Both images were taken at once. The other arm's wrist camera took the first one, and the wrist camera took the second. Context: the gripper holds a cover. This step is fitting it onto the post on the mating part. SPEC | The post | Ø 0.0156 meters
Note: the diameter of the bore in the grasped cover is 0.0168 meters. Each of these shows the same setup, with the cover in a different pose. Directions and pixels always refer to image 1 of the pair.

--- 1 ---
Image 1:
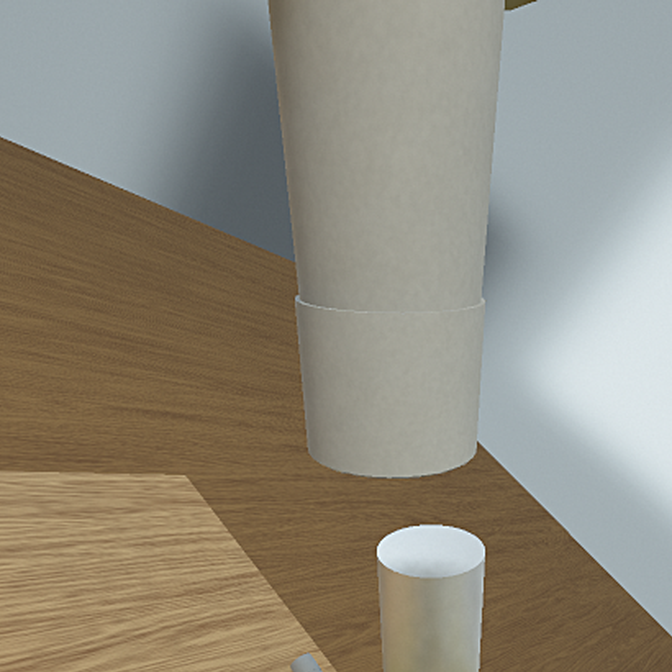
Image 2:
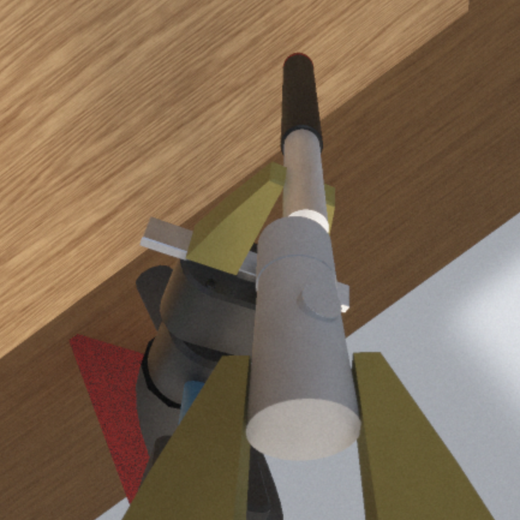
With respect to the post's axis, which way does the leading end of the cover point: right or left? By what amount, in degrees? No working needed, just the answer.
left, 1°

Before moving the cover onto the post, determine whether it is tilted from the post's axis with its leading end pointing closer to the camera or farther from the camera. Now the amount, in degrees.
closer, 1°

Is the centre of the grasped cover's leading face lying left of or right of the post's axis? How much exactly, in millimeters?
left, 5 mm
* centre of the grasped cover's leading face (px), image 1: [392, 447]
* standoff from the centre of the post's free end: 14 mm

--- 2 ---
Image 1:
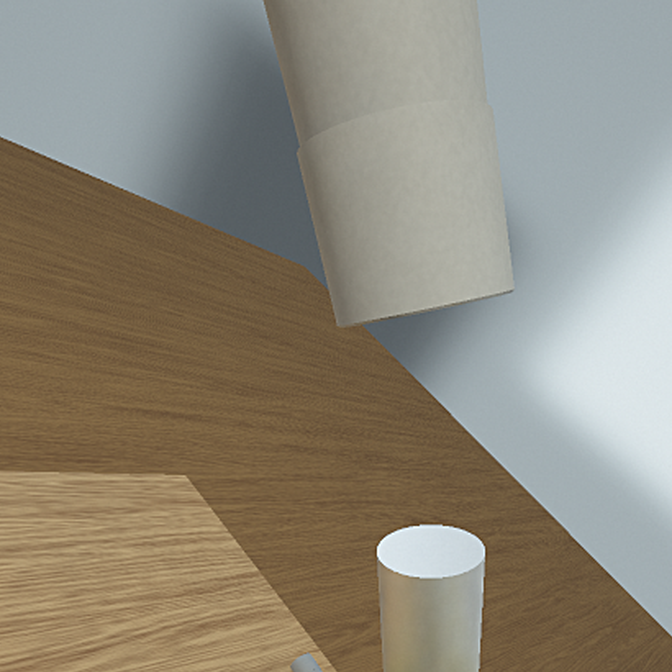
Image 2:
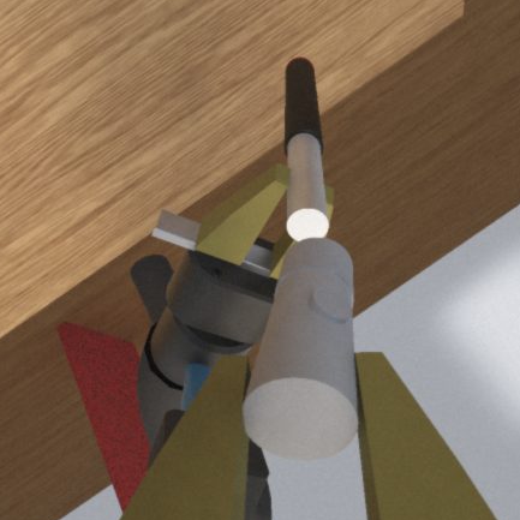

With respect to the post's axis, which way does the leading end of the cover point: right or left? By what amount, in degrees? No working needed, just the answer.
right, 11°

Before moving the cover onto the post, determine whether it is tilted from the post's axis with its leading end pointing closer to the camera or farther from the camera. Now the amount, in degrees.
closer, 7°

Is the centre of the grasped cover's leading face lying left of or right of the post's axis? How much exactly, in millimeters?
left, 1 mm
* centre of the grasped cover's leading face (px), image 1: [425, 309]
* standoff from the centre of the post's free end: 31 mm

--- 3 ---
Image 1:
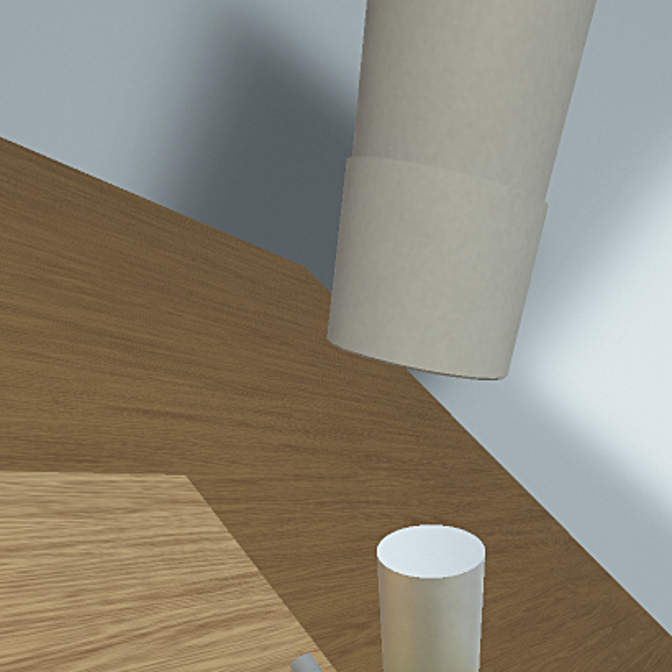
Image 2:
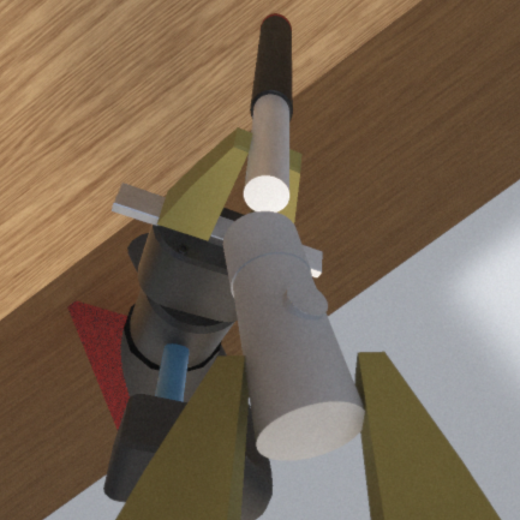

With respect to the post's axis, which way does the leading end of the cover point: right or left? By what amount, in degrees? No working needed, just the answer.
left, 11°

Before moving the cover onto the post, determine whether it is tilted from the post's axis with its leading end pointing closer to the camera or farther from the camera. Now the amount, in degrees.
closer, 5°

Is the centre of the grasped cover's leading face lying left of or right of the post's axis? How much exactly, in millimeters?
left, 2 mm
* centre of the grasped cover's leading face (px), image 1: [418, 357]
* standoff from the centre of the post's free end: 26 mm
